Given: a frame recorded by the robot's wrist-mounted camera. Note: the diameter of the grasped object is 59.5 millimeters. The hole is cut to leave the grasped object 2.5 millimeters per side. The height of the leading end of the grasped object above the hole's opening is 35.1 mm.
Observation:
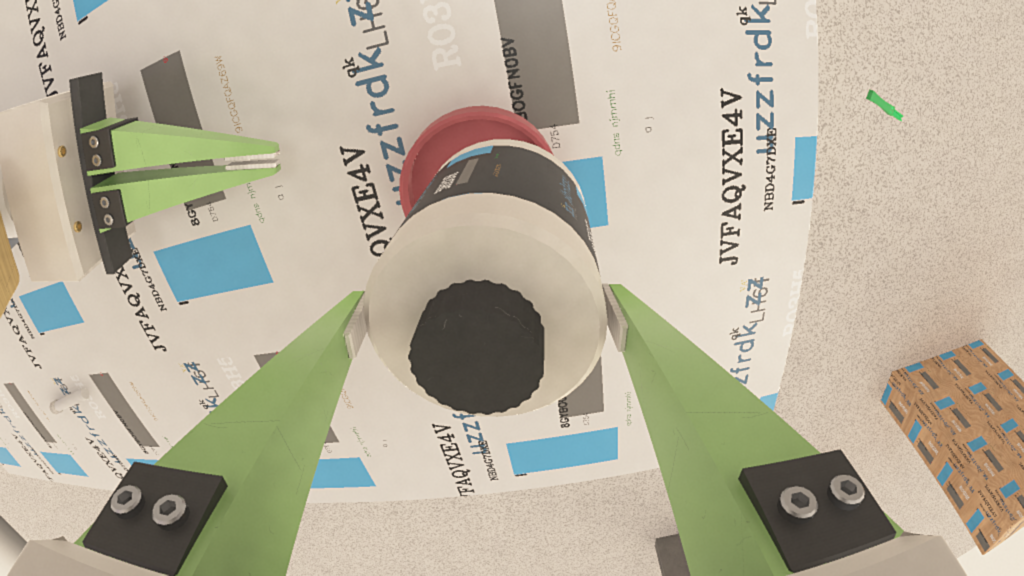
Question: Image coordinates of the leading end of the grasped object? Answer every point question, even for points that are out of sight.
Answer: (504, 216)

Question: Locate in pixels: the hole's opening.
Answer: (480, 192)

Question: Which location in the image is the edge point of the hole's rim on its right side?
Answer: (553, 193)

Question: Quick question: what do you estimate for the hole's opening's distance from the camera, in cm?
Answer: 21.2 cm

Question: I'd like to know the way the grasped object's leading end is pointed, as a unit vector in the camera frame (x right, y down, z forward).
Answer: [0.08, -0.51, 0.86]

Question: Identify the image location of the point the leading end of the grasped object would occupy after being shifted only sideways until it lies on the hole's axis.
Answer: (477, 223)

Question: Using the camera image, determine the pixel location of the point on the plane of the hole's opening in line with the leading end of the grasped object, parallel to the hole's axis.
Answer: (502, 186)

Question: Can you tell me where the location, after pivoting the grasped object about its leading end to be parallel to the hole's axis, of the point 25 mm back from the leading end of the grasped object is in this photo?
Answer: (506, 245)

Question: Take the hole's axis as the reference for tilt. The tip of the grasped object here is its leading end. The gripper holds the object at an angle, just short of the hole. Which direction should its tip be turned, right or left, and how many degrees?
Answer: Left, 6 degrees

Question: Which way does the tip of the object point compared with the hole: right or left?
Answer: Right

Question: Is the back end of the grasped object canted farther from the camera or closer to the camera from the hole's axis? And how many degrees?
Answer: 0°

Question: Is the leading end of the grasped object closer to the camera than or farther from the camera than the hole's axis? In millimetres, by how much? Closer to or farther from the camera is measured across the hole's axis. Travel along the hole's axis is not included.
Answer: 2.6 mm closer

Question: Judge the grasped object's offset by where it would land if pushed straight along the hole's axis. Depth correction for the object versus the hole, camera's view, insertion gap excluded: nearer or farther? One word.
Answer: farther
